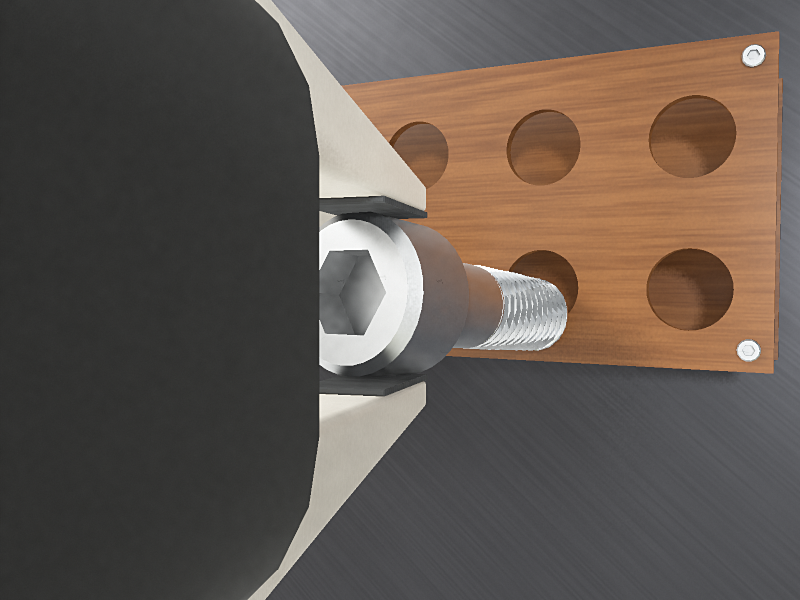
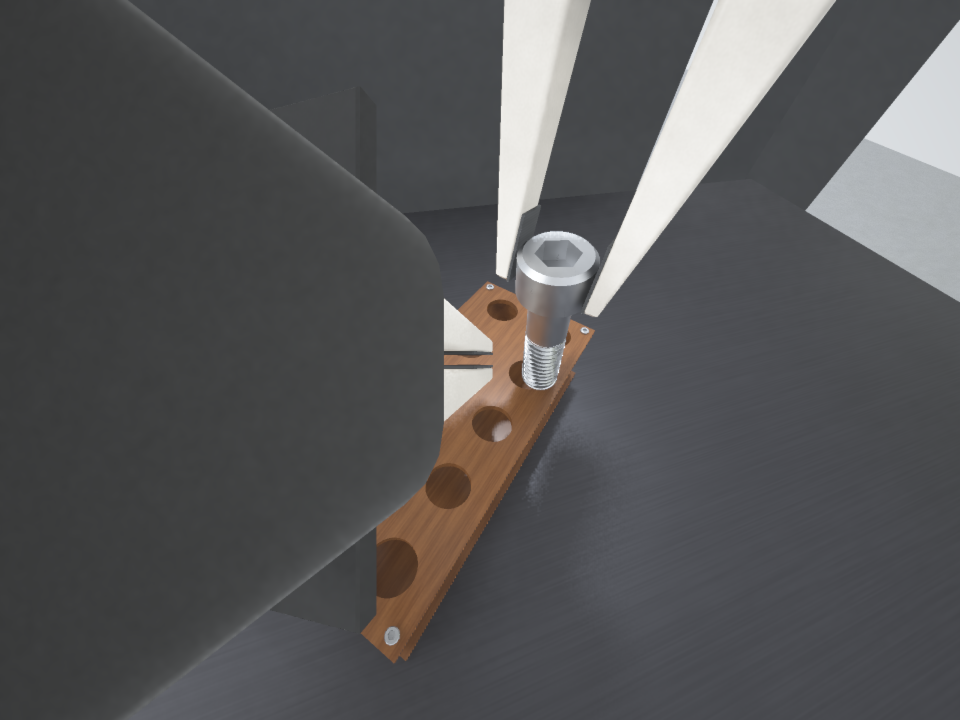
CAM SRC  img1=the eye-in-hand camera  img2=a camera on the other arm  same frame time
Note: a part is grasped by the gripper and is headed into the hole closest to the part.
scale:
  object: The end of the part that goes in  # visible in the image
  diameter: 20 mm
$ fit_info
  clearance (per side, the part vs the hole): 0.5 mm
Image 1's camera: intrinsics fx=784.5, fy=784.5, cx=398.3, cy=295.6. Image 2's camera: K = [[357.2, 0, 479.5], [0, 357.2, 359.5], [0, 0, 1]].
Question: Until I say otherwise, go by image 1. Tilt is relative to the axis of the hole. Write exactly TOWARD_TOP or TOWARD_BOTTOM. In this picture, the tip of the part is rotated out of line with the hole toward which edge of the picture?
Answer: TOWARD_BOTTOM
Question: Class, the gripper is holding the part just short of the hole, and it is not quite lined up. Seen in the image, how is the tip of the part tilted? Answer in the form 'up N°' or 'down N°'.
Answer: down 4°
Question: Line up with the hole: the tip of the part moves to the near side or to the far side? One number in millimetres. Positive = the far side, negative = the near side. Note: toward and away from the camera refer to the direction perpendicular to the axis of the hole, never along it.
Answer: -0.4
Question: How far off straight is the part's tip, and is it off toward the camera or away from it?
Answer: 7°, toward the camera
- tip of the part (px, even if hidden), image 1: (535, 314)
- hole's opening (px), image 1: (540, 287)
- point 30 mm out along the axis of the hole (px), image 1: (504, 286)
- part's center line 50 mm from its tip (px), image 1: (441, 303)
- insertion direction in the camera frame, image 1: [0.45, 0.00, 0.89]
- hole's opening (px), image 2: (526, 374)
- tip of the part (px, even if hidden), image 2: (539, 376)
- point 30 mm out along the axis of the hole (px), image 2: (536, 339)
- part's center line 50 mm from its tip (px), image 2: (548, 315)
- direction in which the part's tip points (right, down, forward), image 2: [0.05, 0.58, 0.81]
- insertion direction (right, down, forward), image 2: [-0.07, 0.63, 0.77]
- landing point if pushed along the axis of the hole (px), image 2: (537, 380)
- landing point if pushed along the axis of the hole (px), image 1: (539, 314)
